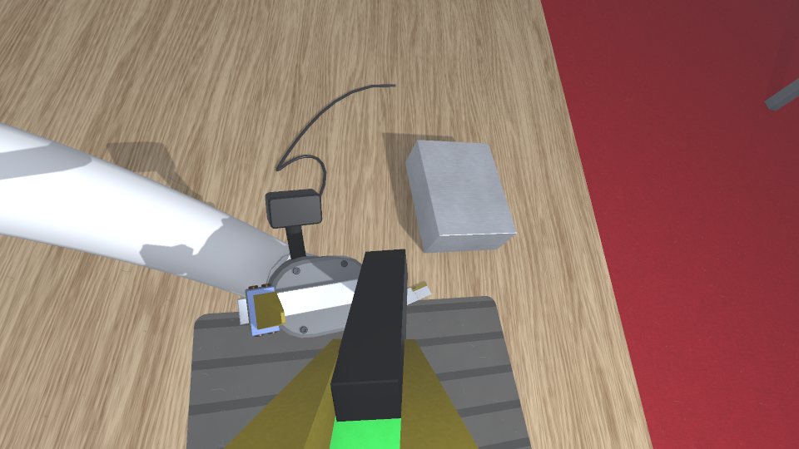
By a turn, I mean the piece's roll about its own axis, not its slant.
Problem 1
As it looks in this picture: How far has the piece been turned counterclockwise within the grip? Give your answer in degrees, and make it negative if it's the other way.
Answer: 5
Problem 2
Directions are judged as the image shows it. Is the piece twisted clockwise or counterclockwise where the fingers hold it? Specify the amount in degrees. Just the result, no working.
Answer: counterclockwise, 5°
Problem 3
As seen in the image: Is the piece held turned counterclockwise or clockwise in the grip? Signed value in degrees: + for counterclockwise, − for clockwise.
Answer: 5
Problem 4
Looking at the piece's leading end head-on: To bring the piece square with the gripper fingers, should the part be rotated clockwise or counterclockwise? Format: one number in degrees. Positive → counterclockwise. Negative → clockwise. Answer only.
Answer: 5
